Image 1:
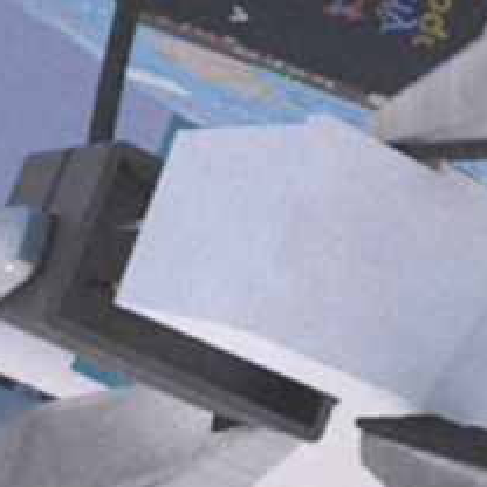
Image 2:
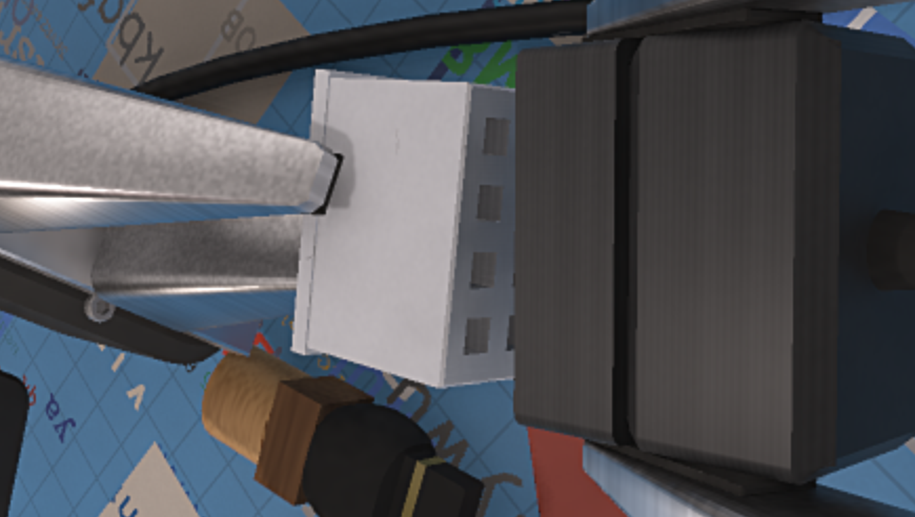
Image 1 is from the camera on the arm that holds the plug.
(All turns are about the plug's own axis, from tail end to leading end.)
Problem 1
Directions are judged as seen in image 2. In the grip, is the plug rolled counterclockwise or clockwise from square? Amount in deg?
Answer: counterclockwise, 21.1 degrees

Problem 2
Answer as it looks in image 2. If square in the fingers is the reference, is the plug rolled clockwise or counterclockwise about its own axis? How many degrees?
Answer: counterclockwise, 21.1 degrees

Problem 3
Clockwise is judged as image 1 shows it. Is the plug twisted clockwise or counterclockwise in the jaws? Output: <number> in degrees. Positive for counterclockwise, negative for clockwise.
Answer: -21.1

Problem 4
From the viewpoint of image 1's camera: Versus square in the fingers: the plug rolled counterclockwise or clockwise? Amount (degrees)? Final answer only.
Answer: clockwise, 21.1 degrees
